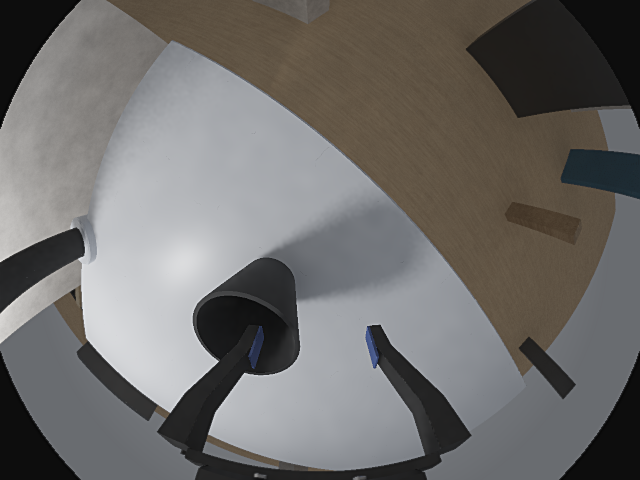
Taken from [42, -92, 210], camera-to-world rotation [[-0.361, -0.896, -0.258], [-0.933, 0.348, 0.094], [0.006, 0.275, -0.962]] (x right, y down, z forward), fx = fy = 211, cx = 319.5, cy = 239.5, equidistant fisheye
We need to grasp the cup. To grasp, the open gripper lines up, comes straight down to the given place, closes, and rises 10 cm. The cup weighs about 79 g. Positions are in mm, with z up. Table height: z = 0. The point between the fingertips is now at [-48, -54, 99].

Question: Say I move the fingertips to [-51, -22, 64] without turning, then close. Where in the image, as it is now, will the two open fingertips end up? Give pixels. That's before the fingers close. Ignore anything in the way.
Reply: [243, 315] and [323, 318]

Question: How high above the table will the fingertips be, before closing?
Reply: 64 mm

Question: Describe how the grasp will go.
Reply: It's held firmly, and lifts cleanly.
